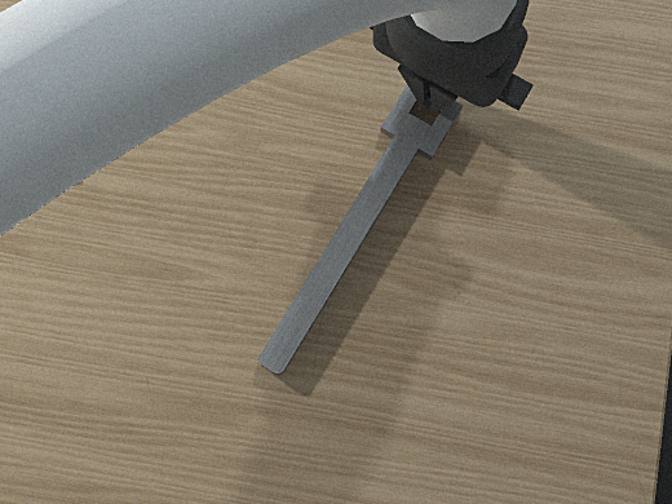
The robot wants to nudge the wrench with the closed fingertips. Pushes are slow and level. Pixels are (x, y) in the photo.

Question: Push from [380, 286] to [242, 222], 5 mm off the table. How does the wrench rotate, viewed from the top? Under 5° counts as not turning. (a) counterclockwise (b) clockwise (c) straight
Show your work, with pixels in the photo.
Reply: In the photo, it goes mostly left.
The center of mass is at [363, 214].
The push's line passes below the center of mass.
Pushing left, below the center of mass, turns it clockwise.
Answer: b
